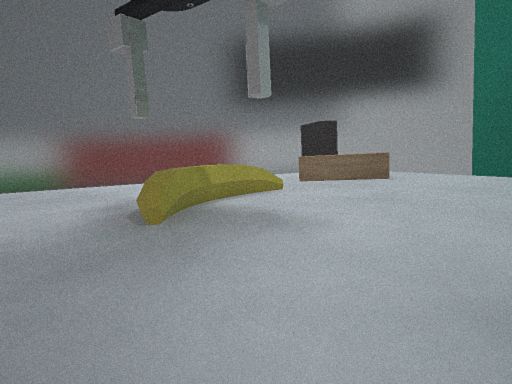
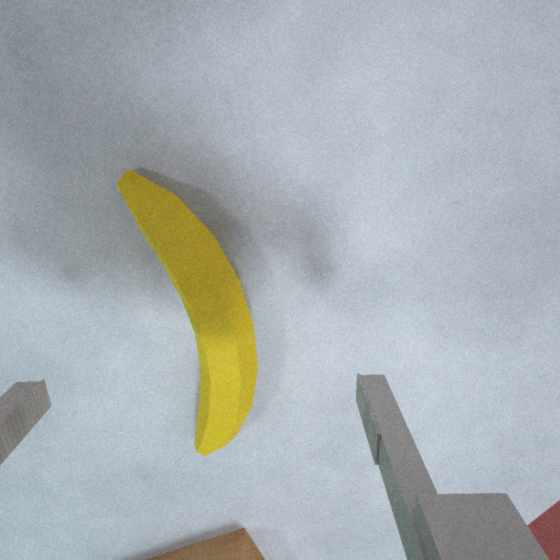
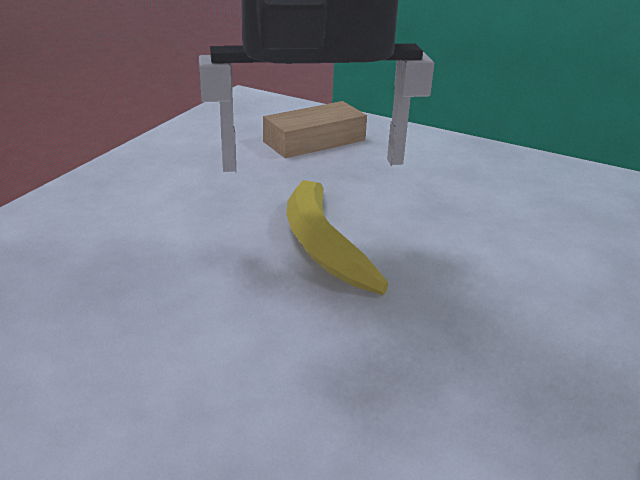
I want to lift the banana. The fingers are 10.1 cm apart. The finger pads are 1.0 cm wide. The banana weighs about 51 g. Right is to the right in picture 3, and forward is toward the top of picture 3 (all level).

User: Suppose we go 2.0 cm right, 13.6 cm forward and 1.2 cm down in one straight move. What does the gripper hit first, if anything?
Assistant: Nothing
